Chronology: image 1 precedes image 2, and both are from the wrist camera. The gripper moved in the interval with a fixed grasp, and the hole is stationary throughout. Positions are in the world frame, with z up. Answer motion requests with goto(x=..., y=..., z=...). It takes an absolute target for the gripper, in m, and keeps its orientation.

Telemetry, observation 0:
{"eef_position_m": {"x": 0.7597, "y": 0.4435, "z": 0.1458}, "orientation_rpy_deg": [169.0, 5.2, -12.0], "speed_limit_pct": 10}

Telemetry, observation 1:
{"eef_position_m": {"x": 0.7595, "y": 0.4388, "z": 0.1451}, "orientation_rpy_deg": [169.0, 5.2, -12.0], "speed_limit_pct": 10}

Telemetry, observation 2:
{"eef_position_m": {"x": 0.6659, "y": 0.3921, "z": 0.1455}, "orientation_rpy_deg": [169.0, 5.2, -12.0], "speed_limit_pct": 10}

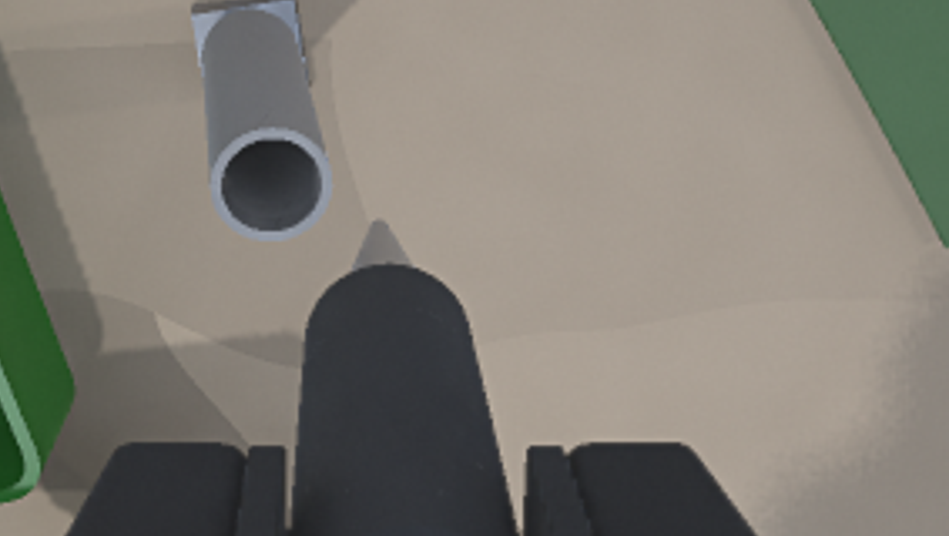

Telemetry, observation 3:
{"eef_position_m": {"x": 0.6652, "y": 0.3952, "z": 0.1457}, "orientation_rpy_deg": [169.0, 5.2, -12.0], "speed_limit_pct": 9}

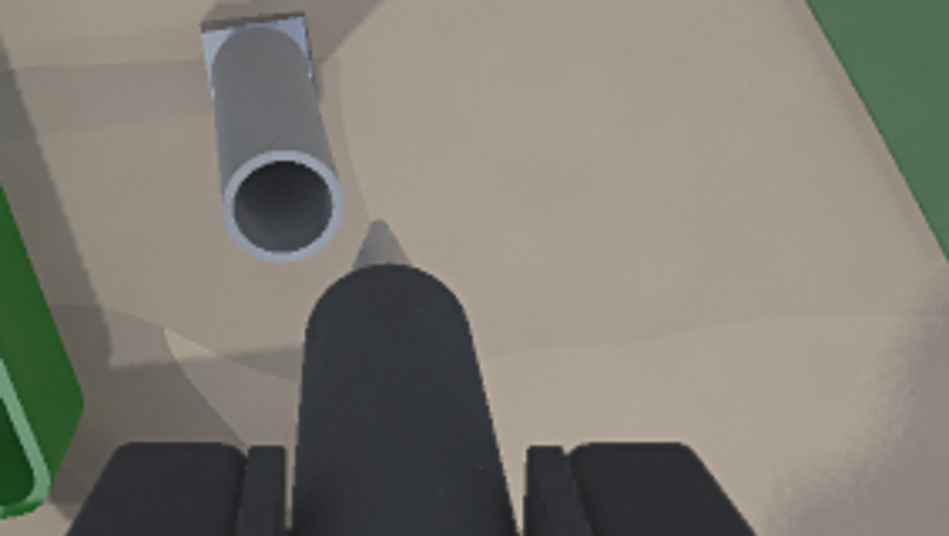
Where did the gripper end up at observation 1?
{"x": 0.7595, "y": 0.4388, "z": 0.1451}
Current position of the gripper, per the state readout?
{"x": 0.6652, "y": 0.3952, "z": 0.1457}
